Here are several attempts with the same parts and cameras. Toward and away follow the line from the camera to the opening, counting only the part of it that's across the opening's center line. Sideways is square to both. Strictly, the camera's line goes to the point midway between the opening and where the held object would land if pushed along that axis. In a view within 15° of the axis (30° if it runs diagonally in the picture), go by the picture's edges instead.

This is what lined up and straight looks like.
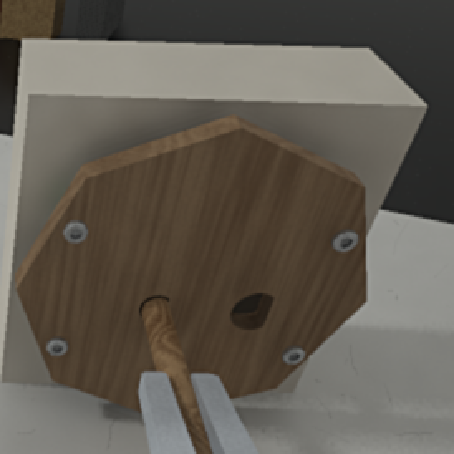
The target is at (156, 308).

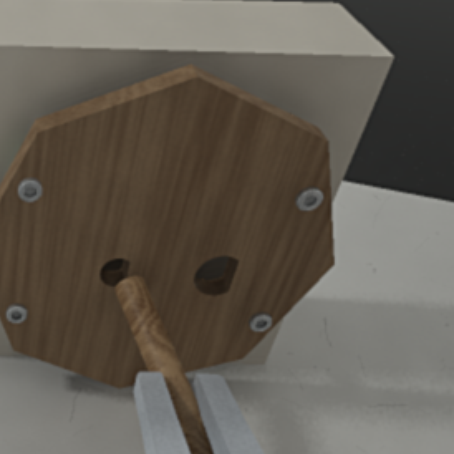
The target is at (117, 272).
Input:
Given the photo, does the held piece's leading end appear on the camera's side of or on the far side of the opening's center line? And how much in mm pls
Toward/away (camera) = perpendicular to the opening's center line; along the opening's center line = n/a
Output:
2.6 mm to the far side
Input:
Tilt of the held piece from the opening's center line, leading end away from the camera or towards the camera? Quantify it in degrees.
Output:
22 degrees towards
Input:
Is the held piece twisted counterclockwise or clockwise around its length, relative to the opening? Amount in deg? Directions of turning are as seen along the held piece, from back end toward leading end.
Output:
11 degrees clockwise
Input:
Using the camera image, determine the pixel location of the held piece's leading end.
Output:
(129, 284)
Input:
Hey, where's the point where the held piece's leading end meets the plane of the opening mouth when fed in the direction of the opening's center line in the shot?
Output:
(127, 279)
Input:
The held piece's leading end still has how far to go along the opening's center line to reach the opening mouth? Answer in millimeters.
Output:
2.3 mm

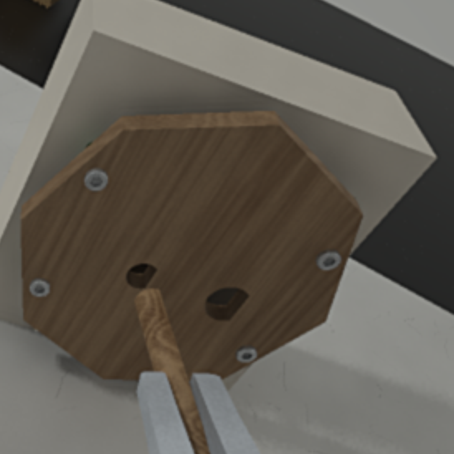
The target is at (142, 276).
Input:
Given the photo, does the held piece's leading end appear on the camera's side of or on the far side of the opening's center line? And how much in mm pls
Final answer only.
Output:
1.7 mm to the camera's side
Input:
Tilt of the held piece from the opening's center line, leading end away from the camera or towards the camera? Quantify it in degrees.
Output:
6 degrees towards
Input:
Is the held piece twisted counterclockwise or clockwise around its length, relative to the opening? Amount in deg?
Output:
21 degrees counterclockwise
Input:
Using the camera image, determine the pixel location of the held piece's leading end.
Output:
(149, 298)
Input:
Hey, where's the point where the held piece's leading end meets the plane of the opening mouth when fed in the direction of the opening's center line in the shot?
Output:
(146, 270)
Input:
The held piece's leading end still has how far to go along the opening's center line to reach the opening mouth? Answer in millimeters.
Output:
11.1 mm

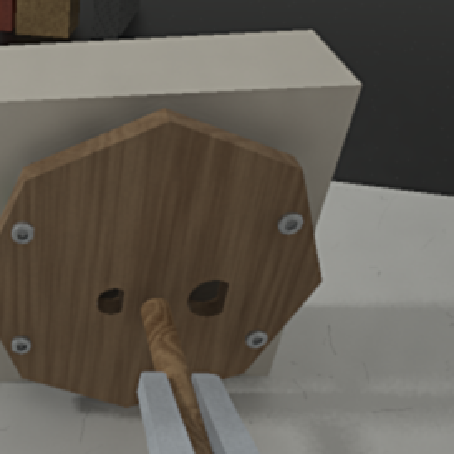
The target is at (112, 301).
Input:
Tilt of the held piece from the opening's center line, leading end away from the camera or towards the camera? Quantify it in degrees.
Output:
0 degrees
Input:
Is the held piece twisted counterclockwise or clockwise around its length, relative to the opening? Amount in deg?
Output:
15 degrees clockwise
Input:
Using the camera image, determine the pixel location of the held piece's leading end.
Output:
(155, 308)
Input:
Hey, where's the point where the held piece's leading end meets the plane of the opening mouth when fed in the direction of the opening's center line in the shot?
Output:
(152, 299)
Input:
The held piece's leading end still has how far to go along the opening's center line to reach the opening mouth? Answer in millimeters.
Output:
3.7 mm

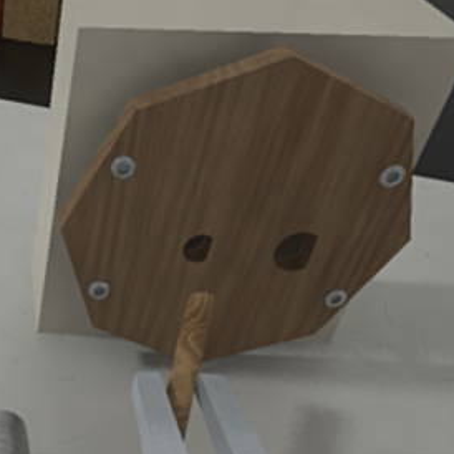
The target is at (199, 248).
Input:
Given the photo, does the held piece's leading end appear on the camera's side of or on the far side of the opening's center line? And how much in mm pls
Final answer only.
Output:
6.0 mm to the far side
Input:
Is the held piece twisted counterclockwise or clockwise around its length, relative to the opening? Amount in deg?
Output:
0 degrees
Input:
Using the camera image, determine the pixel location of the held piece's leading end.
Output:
(203, 302)
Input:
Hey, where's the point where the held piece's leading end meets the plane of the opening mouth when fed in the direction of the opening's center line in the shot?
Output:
(192, 272)
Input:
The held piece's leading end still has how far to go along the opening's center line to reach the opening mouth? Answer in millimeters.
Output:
12.5 mm

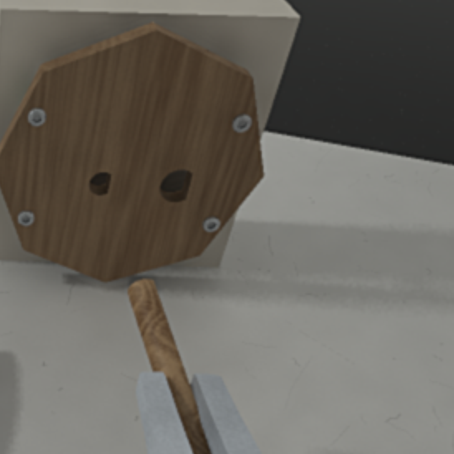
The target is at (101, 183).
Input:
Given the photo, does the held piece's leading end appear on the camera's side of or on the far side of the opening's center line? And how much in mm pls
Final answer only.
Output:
10.3 mm to the camera's side
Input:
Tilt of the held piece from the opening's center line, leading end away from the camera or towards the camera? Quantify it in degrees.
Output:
16 degrees towards
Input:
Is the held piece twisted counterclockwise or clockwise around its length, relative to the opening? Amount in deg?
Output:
0 degrees
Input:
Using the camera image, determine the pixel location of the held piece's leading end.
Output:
(141, 288)
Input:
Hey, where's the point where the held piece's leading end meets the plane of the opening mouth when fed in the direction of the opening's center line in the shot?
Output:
(105, 151)
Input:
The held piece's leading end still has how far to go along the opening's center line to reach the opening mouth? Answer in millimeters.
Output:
69.7 mm

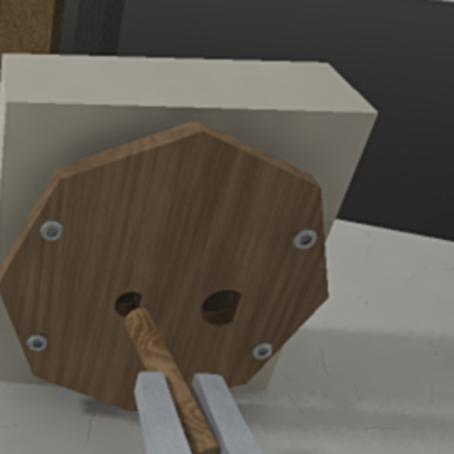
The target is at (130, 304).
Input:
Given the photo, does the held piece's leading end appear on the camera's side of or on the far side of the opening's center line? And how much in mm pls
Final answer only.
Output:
2.0 mm to the camera's side
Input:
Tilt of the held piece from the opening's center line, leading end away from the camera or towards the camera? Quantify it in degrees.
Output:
2 degrees away
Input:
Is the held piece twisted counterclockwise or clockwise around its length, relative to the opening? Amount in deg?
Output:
16 degrees counterclockwise
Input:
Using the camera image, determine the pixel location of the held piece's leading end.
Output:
(138, 319)
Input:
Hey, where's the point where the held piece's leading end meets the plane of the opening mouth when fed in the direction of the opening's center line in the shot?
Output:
(132, 297)
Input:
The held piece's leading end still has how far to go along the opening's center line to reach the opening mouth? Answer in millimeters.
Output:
9.5 mm

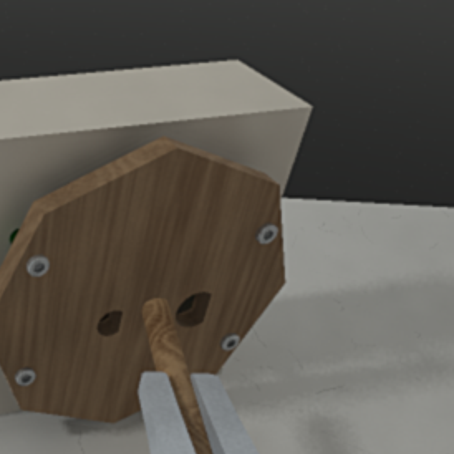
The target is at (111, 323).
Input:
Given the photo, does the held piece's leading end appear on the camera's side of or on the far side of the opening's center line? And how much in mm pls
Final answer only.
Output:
2.2 mm to the camera's side
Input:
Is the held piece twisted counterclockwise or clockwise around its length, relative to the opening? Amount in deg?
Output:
0 degrees
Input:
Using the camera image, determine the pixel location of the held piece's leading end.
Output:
(156, 309)
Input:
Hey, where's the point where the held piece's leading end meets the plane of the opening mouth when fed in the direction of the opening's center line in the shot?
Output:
(143, 292)
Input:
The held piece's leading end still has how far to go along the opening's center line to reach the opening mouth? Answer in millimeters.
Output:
7.1 mm
